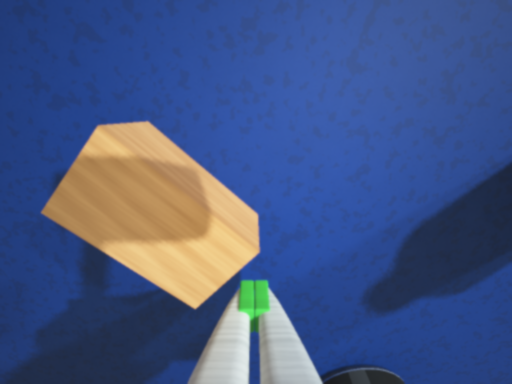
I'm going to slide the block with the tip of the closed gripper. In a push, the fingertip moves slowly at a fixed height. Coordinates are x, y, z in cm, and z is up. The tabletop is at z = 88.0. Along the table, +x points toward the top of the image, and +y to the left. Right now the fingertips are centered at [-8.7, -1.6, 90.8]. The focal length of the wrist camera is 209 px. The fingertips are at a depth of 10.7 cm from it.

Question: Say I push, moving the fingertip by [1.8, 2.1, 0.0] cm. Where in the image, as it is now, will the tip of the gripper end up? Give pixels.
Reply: [211, 262]

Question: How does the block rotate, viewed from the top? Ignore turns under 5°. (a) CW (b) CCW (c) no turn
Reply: c
